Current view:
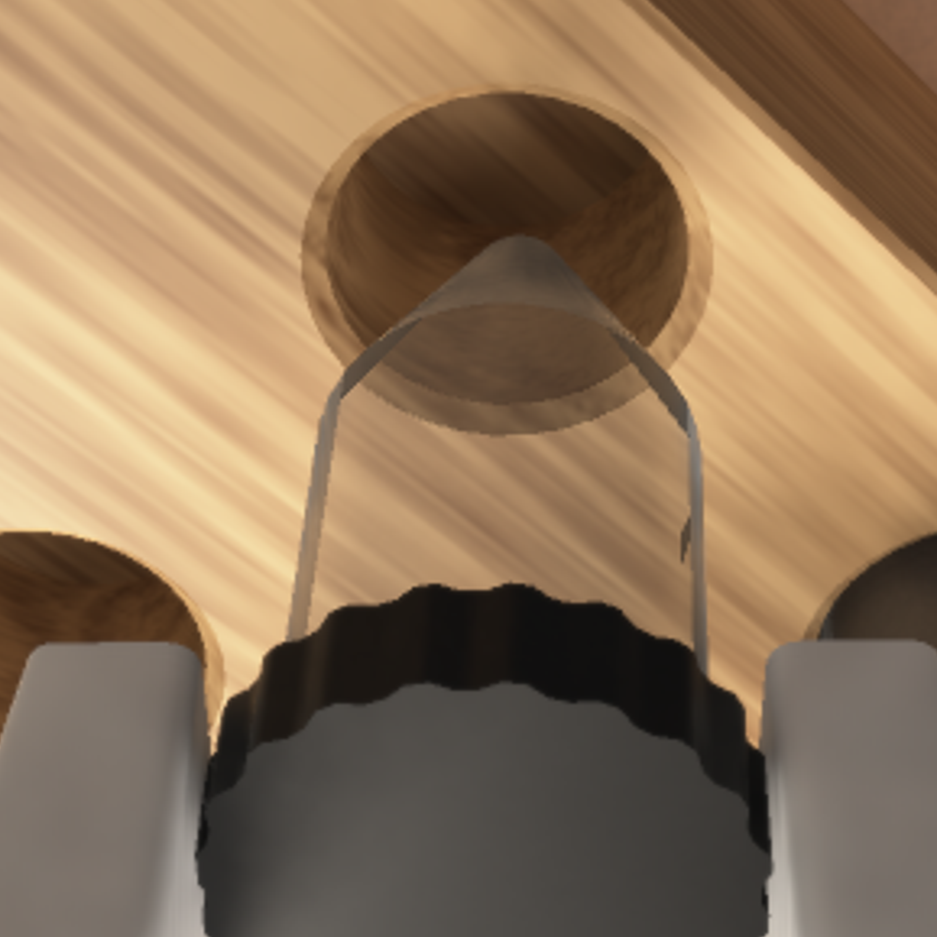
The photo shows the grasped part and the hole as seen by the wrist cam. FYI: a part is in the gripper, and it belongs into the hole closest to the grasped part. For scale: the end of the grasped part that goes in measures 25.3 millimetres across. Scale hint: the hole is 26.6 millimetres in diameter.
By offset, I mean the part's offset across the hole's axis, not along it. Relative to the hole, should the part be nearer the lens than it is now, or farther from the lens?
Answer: Farther
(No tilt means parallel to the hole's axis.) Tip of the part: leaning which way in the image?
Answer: Right
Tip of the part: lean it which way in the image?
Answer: Left
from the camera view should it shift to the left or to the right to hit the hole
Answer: to the left
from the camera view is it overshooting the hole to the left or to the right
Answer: to the right
